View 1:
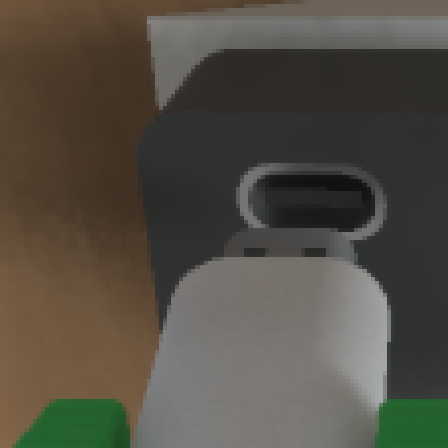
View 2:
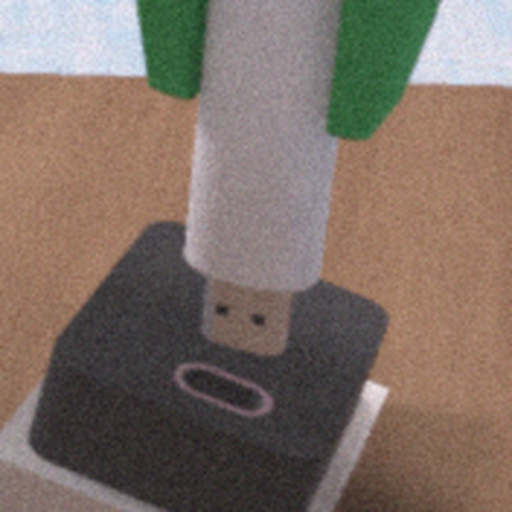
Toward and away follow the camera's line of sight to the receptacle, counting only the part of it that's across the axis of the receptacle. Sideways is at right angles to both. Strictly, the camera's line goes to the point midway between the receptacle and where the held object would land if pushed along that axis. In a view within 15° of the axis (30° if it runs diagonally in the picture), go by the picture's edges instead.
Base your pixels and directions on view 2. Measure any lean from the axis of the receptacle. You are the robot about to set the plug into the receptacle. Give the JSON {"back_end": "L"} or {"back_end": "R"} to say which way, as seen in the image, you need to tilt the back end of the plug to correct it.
{"back_end": "R"}

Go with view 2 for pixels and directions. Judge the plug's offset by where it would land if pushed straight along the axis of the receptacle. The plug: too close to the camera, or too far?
Too far

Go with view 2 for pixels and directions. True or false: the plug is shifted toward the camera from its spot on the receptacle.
False

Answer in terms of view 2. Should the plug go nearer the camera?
Yes

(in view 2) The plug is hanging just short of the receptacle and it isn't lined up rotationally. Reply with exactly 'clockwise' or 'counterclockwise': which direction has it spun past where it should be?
clockwise

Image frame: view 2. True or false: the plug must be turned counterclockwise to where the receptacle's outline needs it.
True

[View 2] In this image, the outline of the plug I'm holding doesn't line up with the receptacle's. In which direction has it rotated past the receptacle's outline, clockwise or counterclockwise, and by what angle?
Clockwise, 4°.
